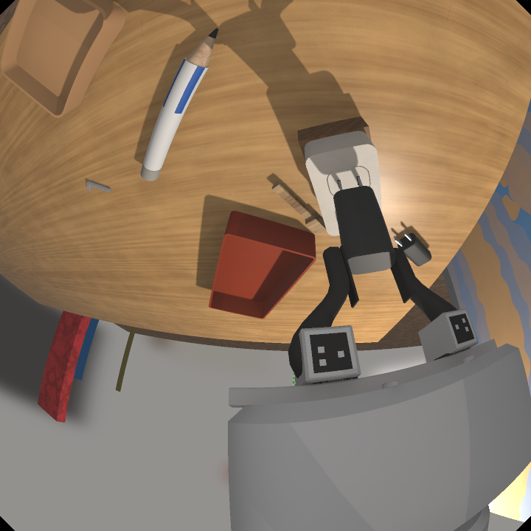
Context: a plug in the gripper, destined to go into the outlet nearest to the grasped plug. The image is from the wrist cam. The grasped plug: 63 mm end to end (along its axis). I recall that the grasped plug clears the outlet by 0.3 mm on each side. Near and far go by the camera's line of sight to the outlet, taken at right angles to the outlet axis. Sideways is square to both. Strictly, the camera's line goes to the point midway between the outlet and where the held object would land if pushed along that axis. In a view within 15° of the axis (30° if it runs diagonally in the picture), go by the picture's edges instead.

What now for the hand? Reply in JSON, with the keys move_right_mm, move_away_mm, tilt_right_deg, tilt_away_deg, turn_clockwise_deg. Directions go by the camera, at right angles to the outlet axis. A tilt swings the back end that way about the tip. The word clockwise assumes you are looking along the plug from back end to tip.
{"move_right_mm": -0.1, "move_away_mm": 0.2, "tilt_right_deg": 0, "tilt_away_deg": 0, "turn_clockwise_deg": 0}
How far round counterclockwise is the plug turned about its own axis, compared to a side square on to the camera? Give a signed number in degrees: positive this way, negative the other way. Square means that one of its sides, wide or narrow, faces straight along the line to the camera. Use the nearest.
-5
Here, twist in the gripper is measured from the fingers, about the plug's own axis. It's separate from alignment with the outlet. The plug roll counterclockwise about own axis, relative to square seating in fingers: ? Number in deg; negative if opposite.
25
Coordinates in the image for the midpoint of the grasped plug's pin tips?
(349, 182)
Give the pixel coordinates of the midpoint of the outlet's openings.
(349, 182)
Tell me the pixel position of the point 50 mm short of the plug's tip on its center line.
(365, 241)
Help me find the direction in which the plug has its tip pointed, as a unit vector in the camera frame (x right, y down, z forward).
[0.09, -0.82, 0.56]
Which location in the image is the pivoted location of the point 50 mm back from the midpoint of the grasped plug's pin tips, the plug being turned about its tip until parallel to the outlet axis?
(365, 241)
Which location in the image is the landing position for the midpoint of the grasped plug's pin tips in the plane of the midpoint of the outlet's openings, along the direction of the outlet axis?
(349, 182)
